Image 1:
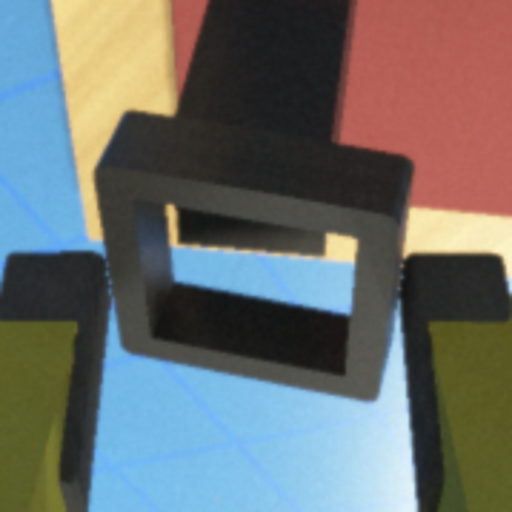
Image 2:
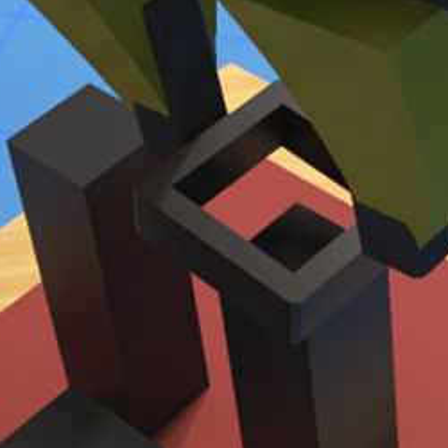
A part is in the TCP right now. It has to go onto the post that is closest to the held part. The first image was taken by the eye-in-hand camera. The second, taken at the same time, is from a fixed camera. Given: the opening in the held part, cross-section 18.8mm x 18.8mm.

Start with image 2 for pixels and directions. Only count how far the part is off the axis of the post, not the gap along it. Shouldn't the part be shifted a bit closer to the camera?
Yes

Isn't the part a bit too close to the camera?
No

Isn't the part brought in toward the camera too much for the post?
No

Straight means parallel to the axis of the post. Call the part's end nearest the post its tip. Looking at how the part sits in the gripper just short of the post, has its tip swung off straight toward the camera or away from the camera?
Its tip has swung 5° away from the camera.

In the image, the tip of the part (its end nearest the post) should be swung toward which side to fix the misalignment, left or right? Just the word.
right

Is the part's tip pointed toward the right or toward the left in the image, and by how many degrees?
Toward the left, 6°

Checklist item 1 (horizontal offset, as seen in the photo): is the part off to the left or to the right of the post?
Left
